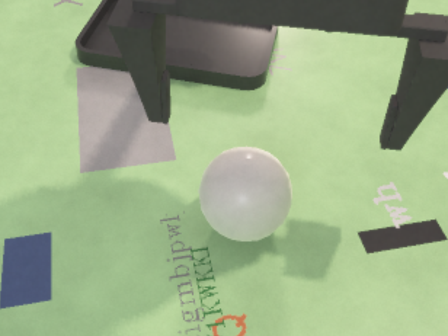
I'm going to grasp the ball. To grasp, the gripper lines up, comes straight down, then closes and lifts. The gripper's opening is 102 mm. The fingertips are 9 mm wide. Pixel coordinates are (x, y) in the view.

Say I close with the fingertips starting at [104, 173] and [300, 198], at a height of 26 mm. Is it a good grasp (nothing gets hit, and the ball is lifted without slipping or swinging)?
Yes
